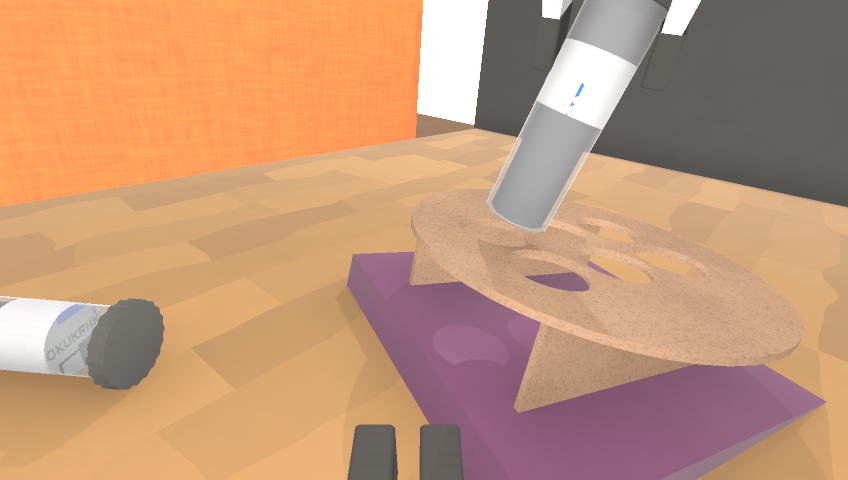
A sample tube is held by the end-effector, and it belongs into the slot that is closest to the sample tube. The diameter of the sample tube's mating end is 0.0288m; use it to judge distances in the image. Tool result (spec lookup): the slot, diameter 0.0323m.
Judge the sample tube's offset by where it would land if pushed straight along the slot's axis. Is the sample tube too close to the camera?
Yes.

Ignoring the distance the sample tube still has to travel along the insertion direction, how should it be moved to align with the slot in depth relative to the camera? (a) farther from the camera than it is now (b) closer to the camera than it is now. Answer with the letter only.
a

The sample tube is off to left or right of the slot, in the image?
Right

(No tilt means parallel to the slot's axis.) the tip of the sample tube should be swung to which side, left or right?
right
